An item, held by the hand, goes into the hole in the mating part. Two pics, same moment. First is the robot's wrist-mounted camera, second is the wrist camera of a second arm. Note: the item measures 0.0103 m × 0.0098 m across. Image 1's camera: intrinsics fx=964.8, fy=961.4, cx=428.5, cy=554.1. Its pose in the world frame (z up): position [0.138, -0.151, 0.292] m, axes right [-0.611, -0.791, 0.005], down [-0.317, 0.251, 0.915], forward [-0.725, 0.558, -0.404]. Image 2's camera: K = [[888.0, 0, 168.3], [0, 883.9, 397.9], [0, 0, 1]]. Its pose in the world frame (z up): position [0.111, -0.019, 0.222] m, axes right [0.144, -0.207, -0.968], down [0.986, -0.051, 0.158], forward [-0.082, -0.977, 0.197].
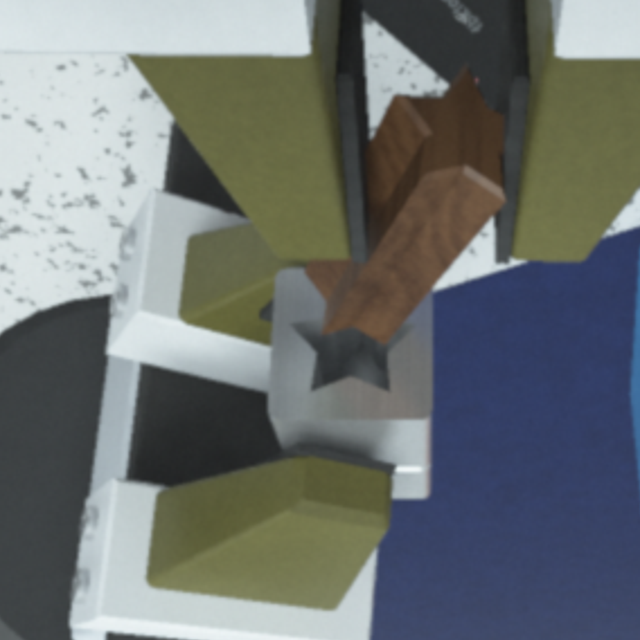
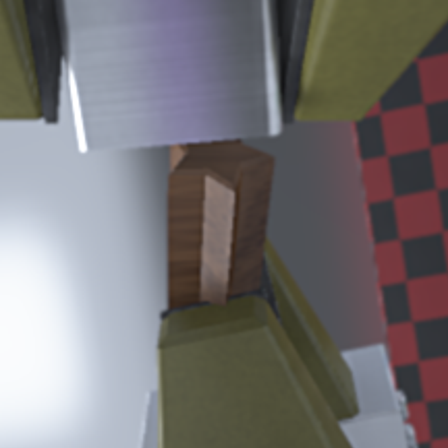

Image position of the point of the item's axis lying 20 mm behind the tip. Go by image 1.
(418, 201)
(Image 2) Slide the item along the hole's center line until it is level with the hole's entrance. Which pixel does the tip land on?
(213, 110)
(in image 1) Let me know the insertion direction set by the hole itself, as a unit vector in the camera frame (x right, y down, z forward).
[0.00, 0.28, 0.96]
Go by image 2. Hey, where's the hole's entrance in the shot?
(183, 114)
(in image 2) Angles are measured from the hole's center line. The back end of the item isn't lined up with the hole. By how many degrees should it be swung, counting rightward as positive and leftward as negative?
+6°
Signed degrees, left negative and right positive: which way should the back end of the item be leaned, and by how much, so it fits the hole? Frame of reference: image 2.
+6°
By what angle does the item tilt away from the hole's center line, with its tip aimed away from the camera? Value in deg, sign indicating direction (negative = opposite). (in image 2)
-20
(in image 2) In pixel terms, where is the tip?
(216, 151)
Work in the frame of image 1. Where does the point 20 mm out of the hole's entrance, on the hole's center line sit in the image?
(333, 223)
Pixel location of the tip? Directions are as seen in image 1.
(354, 299)
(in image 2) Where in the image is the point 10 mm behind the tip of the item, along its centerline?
(212, 232)
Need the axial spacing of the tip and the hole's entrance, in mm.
3.8
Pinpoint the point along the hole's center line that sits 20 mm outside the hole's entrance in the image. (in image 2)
(202, 309)
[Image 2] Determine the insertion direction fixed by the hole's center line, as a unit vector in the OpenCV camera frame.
[-0.11, -0.82, -0.56]
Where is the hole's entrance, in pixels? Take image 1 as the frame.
(352, 342)
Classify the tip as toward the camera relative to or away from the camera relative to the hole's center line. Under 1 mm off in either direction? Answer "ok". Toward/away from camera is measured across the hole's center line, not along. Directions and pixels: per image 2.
ok
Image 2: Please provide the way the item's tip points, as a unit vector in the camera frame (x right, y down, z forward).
[0.00, -0.60, -0.80]
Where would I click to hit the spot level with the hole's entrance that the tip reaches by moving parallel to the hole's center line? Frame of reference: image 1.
(356, 318)
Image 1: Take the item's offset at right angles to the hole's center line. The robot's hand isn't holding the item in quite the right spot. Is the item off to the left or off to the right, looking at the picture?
It's off to the right.
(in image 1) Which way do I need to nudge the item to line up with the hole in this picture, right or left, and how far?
Left, 0.8 mm
